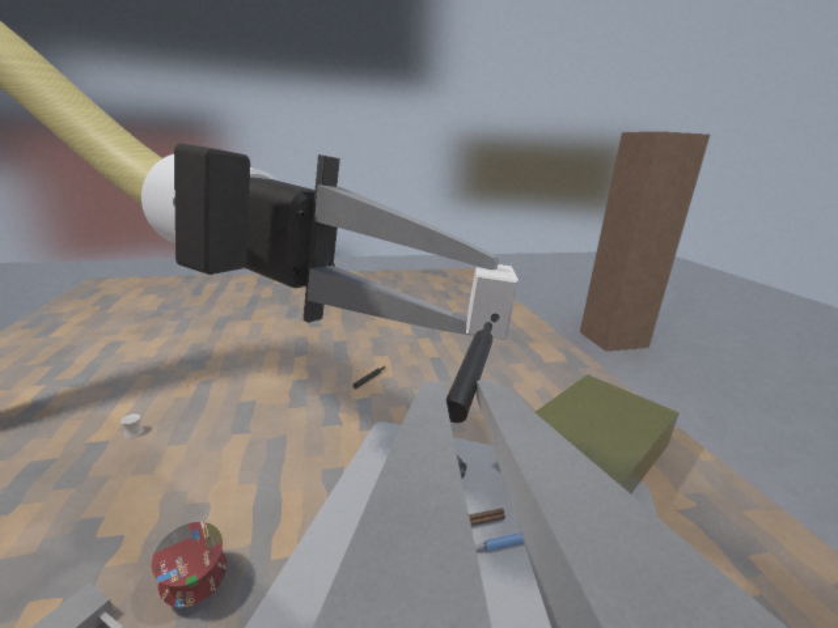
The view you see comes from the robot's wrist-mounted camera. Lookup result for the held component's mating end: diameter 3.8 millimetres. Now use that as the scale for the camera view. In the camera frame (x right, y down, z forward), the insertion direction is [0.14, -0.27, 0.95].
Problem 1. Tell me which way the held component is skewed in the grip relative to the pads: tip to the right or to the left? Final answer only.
right
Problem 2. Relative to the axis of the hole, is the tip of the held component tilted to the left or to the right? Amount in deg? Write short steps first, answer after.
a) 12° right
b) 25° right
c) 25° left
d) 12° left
Tip at (488, 325)
50 mm back along its center line: (463, 390)
If it were straight, that would be at (492, 373)
The difference has a component of 31.3 px to the left
At about 3.12 px/mm, that's 31.3 / 3.12 = 10.0 mm
Its back end leans asin(10.0 / 50) = 12° that way, so its tip points to the right
So: a
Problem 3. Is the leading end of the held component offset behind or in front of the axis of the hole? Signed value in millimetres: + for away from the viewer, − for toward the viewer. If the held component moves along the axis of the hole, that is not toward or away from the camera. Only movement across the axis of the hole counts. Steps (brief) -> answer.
Tip at (488, 325), hole at (495, 318)
Gap along the axis ≈ 7.1 mm
Pushed straight in, it lands at (488, 320)
Its miss has a component of 2.2 px away from the viewer
Scale that way ≈ 2.13 px/mm
Offset = 2.2 / 2.13 = 1.0 mm
So: 1.0
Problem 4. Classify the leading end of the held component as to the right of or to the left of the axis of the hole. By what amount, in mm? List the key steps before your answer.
Tip at (488, 325), hole at (495, 318)
Gap along the axis ≈ 7.1 mm
Pushed straight in, it lands at (488, 320)
Its miss has a component of 7.1 px to the left
Scale that way ≈ 2.26 px/mm
Offset = 7.1 / 2.26 = 3.1 mm
So: left, 3.1 mm
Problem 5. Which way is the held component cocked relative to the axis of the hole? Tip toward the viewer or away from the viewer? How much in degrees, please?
toward, 7°
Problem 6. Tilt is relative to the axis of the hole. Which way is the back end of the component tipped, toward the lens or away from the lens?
Away from the lens
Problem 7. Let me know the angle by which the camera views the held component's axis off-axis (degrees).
27°
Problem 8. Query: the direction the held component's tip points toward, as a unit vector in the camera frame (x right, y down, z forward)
[0.31, -0.40, 0.86]
